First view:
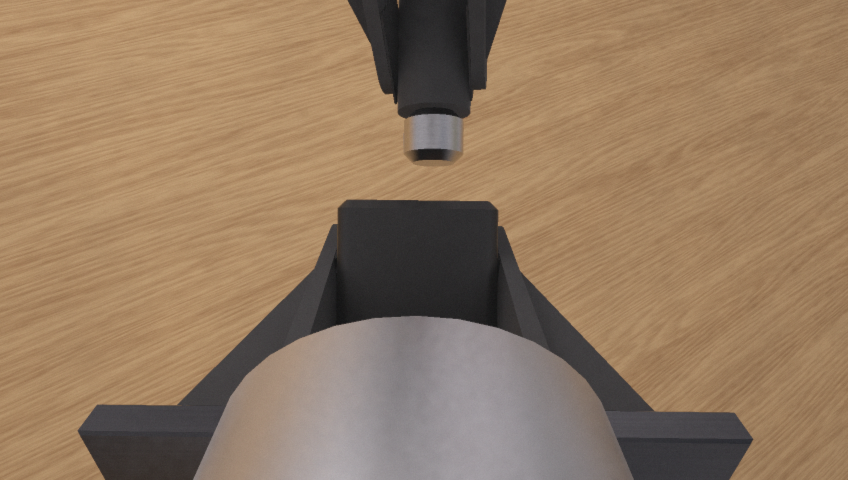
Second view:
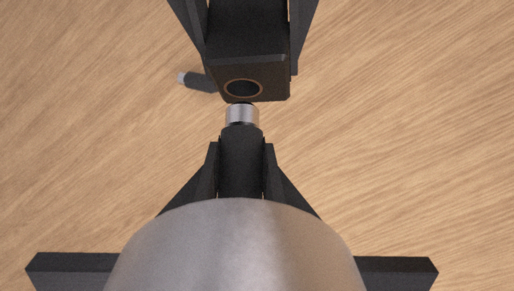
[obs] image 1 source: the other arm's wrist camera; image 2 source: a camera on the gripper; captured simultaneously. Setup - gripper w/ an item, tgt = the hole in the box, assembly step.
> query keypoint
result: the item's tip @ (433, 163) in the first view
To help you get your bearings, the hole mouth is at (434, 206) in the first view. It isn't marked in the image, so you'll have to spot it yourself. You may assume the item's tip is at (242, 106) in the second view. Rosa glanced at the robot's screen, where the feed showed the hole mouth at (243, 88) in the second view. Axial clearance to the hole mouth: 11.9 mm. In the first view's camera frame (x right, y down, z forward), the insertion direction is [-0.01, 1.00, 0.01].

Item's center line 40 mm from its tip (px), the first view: (435, 19)
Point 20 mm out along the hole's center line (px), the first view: (435, 137)
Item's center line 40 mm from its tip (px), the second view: (240, 186)
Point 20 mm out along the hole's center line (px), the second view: (242, 124)
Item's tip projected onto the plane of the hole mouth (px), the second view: (243, 85)
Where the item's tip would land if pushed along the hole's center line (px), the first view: (432, 205)
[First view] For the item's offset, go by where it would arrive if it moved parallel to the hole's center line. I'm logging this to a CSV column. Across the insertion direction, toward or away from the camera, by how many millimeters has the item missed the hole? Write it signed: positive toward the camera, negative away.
3.4
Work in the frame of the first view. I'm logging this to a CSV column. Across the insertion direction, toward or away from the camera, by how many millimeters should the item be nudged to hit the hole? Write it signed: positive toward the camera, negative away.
-3.4
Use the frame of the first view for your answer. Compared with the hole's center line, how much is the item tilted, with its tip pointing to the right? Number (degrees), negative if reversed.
0.0
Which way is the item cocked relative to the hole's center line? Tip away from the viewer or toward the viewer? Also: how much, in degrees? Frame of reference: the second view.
0.0°
